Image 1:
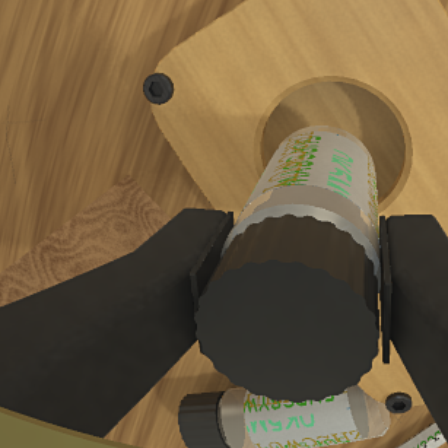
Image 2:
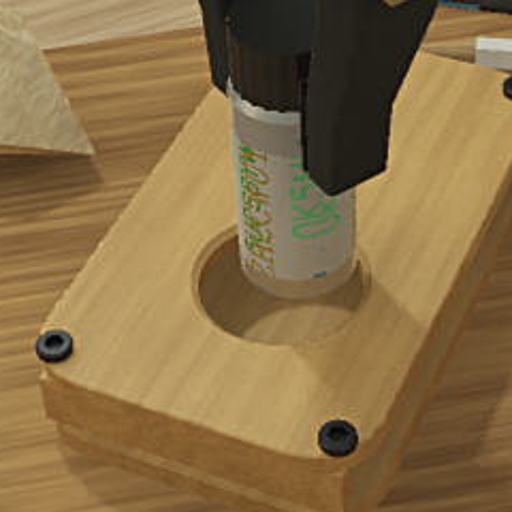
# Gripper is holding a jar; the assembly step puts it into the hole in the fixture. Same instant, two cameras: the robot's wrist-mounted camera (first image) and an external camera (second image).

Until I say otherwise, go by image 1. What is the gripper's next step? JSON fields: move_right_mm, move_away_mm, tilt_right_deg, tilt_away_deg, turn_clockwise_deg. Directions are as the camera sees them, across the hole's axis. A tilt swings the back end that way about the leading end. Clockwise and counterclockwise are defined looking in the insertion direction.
{"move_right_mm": 1.0, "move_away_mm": -3.3, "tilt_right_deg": 0, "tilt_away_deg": 0, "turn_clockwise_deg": 0}
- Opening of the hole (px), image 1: [332, 154]
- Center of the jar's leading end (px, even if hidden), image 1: [323, 172]
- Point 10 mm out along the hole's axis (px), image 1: [329, 169]
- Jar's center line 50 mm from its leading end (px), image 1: [292, 305]
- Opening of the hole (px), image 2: [281, 277]
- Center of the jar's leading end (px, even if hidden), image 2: [299, 264]
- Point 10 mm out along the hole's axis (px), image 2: [278, 238]
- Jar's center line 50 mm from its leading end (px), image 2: [288, 49]
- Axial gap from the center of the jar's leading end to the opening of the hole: 3.0 mm
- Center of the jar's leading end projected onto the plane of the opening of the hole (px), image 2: [299, 275]
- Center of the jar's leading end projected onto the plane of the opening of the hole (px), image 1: [324, 168]
